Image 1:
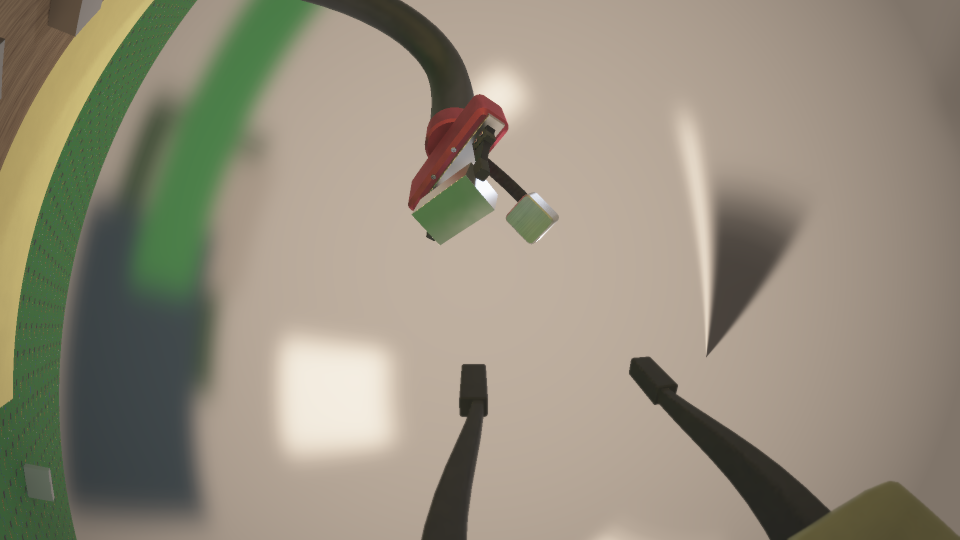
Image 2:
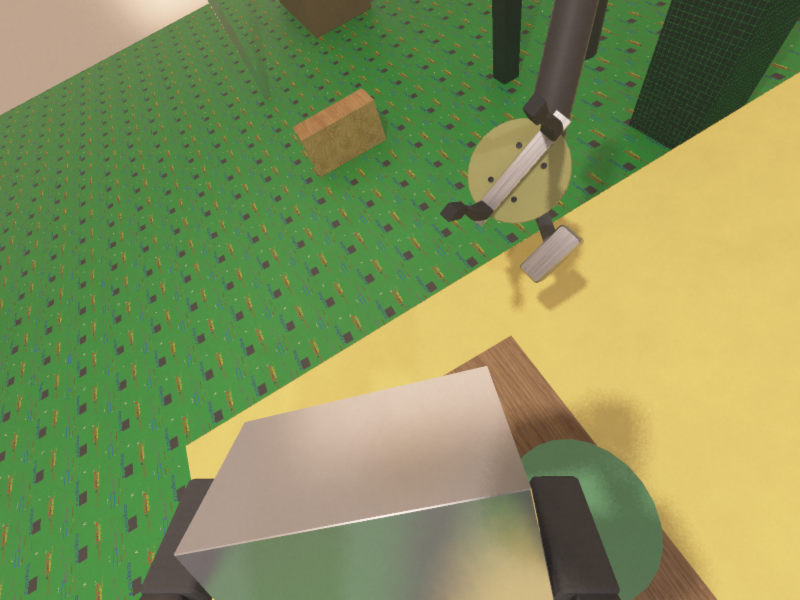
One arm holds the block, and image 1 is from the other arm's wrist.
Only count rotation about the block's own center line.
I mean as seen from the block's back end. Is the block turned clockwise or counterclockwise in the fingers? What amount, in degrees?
counterclockwise, 15°
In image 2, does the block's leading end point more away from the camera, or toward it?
away
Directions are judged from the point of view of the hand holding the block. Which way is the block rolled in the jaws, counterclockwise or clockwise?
counterclockwise
